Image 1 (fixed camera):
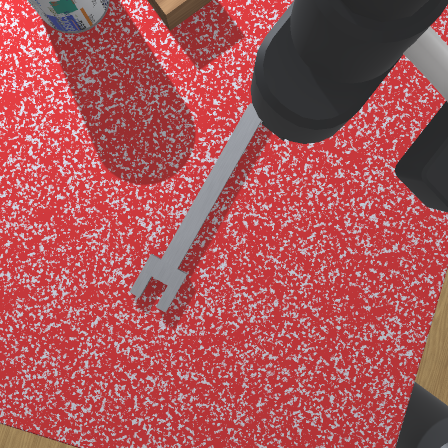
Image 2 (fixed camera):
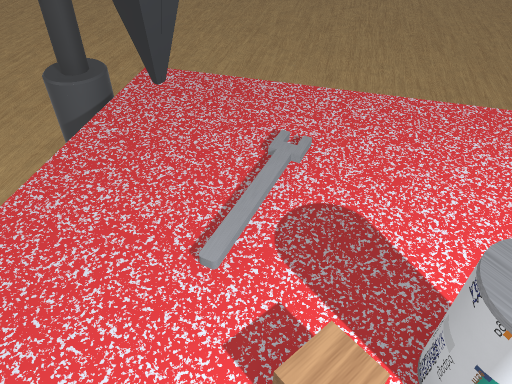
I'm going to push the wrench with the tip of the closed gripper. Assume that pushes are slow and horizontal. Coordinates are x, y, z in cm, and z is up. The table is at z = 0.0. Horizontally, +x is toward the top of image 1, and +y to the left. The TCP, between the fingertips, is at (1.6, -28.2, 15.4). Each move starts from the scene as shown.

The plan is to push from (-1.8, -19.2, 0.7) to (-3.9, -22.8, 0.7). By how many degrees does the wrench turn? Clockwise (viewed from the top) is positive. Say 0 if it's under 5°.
16

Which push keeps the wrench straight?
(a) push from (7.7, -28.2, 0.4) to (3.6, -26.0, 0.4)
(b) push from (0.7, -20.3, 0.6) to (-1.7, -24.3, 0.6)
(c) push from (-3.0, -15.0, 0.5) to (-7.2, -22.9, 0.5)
(a)

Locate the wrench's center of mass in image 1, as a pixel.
(198, 213)

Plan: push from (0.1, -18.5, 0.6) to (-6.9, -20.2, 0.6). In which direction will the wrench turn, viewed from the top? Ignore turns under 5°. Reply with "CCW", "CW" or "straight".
straight

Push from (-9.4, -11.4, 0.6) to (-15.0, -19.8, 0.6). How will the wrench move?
It slides, and turns counterclockwise by about 30° (seen from above).

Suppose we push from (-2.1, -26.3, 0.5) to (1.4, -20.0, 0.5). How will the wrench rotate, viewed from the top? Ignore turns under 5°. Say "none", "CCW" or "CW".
CCW
